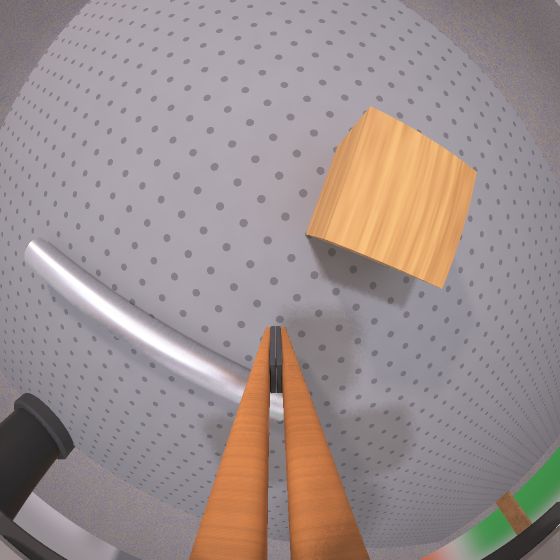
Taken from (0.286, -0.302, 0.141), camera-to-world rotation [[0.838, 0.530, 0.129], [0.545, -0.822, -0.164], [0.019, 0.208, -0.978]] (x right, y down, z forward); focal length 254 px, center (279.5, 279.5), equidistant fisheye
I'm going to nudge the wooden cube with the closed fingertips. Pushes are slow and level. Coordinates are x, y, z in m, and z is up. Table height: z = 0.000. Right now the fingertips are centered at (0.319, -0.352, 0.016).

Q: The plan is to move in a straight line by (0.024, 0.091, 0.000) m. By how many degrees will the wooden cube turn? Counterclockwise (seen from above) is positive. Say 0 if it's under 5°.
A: 39

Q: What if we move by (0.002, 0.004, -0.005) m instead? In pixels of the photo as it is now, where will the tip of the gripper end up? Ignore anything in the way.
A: (282, 331)
